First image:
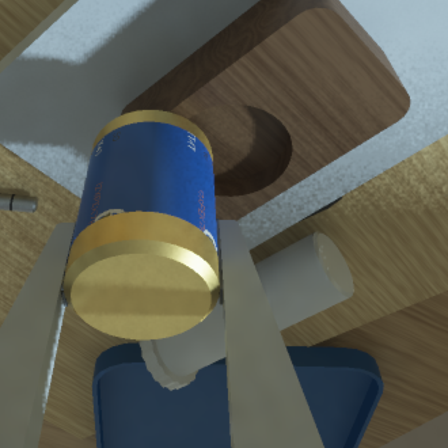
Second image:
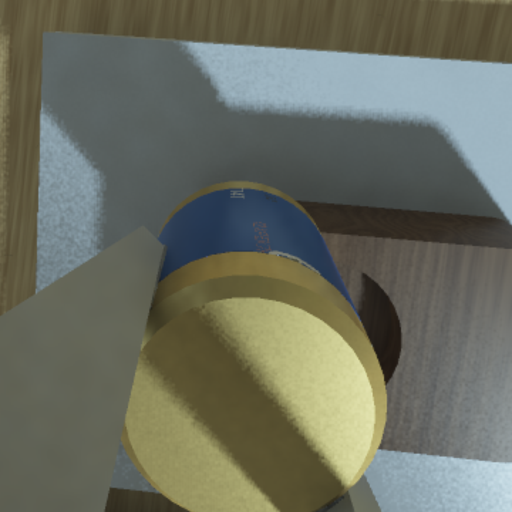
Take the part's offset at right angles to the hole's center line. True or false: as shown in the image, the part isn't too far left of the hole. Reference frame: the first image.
False

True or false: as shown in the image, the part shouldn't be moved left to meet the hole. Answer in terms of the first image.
True

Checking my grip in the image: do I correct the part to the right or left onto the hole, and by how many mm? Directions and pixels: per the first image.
Right, 23.5 mm

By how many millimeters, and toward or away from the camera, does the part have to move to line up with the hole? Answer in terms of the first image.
0.6 mm away from the camera.
